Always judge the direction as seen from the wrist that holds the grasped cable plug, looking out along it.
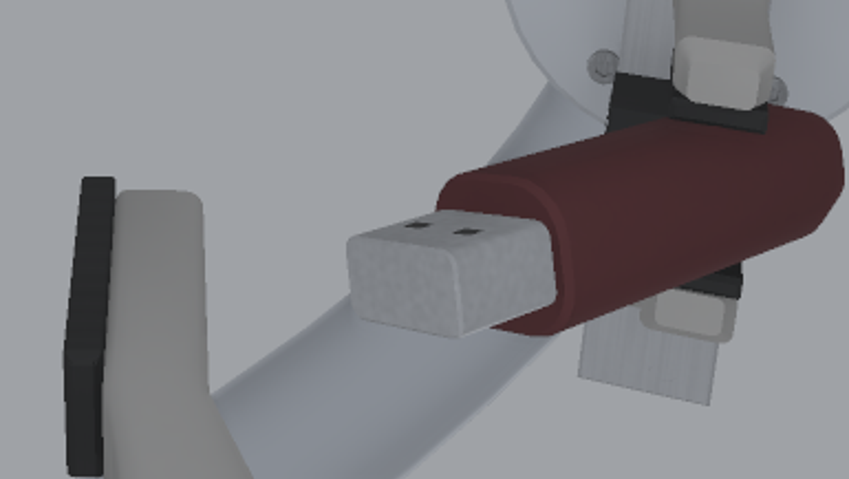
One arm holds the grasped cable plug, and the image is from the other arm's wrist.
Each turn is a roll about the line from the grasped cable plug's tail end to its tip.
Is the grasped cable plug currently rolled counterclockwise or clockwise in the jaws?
Clockwise

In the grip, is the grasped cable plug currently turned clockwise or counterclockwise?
Clockwise
